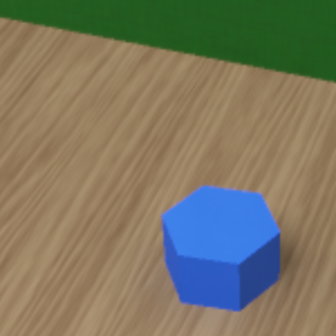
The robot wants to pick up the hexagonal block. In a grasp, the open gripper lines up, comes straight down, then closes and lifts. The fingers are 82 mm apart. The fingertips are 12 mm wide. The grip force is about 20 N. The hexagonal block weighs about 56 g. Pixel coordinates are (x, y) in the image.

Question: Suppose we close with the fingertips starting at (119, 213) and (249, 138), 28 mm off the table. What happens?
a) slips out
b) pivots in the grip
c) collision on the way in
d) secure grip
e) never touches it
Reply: e
